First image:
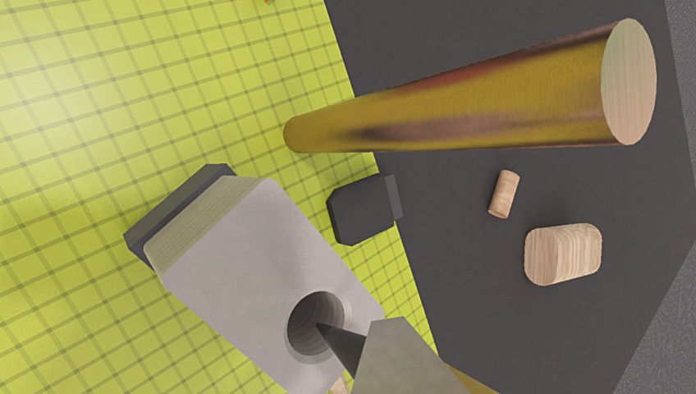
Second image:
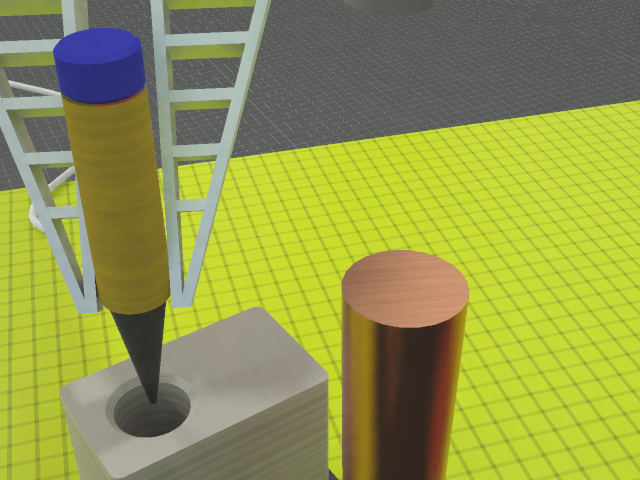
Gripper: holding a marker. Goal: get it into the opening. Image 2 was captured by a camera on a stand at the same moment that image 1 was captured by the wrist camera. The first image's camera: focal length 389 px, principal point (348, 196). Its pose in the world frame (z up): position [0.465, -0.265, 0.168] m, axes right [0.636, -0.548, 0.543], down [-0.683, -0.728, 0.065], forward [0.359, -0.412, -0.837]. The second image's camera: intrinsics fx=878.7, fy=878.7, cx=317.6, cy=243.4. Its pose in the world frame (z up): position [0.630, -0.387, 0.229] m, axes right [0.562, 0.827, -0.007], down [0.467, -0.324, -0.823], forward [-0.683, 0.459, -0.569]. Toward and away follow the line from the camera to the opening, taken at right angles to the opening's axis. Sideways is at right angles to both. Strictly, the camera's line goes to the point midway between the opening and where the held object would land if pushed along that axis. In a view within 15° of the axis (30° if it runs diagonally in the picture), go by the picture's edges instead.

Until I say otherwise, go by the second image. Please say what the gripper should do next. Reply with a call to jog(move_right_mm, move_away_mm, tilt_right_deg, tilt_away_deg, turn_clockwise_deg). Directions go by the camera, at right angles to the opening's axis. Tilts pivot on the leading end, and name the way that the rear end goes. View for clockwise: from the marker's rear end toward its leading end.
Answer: jog(-0.5, -0.6, 0, 0, 0)
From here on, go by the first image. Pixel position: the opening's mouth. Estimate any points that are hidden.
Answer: (319, 325)
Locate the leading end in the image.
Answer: (317, 325)
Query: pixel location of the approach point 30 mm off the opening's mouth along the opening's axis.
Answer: (384, 370)
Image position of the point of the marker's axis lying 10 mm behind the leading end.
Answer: (335, 337)
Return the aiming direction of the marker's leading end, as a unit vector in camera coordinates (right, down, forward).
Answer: [-0.54, -0.07, 0.84]
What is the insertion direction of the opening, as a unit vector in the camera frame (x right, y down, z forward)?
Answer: [-0.54, -0.07, 0.84]
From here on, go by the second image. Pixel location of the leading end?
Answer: (153, 401)
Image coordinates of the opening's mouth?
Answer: (151, 404)
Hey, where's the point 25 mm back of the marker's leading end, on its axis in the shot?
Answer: (141, 324)
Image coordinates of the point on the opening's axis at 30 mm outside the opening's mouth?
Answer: (136, 310)
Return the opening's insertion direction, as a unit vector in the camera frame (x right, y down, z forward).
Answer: [0.01, 0.82, 0.57]
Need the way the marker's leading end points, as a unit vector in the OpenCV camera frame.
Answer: [0.01, 0.82, 0.57]
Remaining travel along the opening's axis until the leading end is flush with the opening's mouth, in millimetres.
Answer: 0.2 mm
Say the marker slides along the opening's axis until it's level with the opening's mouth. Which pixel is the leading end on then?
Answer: (153, 402)
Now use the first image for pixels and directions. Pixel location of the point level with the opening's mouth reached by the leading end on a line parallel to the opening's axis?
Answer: (317, 324)
